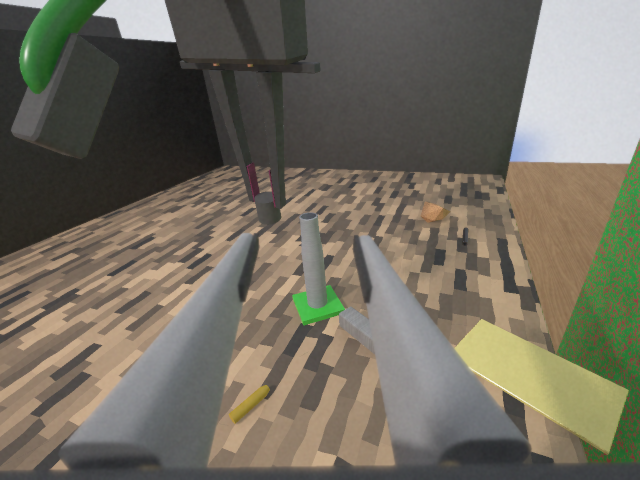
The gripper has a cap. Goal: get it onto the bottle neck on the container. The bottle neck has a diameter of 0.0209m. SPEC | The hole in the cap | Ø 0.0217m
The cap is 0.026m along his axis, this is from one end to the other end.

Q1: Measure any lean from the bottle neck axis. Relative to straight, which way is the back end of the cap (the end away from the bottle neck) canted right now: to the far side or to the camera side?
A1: Camera side
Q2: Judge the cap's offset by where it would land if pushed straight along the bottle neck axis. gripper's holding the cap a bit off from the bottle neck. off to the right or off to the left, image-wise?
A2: to the left
